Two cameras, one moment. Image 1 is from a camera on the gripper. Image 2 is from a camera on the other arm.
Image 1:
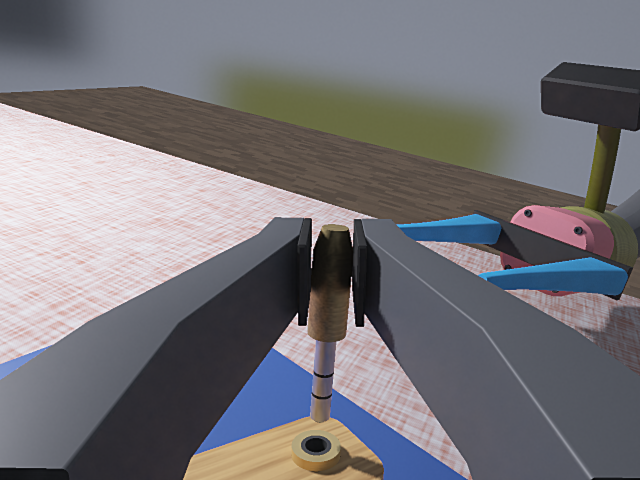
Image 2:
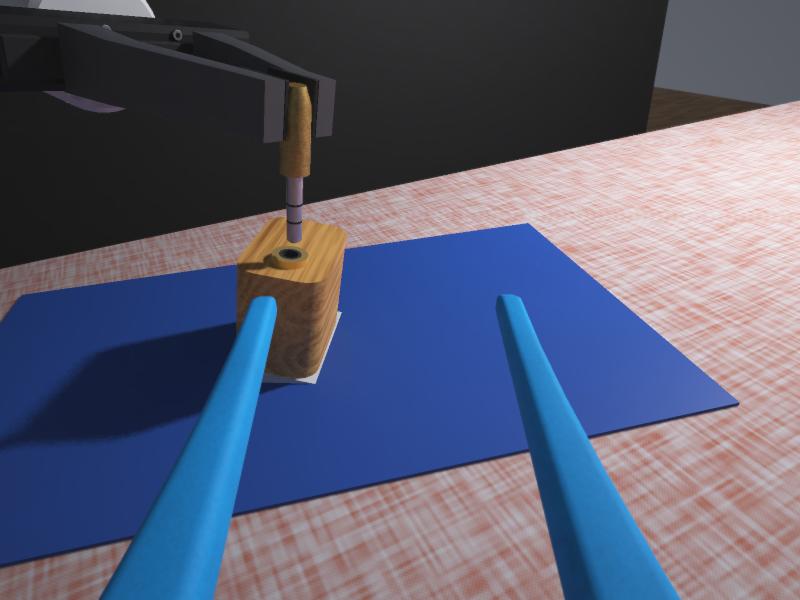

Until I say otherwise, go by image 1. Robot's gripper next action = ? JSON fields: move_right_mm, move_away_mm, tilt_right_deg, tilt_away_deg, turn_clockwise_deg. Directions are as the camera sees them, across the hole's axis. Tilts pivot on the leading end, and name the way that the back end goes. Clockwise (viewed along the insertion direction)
{"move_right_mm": -0.8, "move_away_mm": -2.8, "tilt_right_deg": -2, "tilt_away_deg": 2, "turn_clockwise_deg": 0}
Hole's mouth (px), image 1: [316, 445]
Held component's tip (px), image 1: [319, 418]
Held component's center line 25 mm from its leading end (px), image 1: [325, 347]
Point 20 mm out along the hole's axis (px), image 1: [318, 388]
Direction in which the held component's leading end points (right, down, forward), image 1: [-0.08, 0.96, 0.27]
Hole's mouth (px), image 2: [290, 254]
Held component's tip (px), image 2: [294, 240]
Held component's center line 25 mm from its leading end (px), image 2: [294, 184]
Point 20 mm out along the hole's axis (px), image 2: [292, 211]
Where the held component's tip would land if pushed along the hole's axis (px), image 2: [293, 257]
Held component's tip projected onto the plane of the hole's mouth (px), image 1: [318, 439]
